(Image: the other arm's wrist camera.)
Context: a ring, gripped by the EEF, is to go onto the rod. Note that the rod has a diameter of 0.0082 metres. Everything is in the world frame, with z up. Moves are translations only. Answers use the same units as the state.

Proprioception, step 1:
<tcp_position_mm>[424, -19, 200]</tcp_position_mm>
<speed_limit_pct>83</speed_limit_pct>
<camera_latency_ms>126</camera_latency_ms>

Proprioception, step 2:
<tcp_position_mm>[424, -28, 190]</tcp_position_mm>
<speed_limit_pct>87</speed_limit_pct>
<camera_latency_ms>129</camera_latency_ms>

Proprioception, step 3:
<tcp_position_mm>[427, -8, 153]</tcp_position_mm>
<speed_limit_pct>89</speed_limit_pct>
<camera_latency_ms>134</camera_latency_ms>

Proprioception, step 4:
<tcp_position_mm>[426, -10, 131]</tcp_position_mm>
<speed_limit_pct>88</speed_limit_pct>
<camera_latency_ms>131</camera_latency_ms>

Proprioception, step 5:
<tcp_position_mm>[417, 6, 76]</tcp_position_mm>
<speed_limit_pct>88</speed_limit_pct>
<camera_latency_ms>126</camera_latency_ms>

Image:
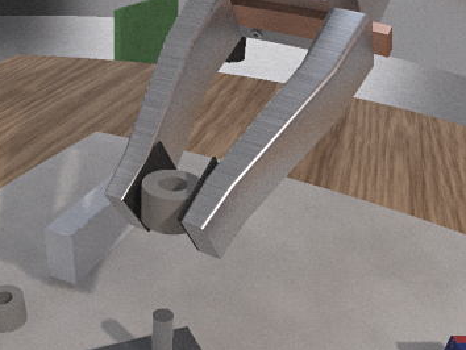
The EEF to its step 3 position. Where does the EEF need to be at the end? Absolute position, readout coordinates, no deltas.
[427, -8, 153]
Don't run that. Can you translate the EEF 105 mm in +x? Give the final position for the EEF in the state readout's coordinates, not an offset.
[522, 6, 76]
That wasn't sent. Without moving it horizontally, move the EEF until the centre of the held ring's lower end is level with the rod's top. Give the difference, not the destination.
[0, 0, -44]
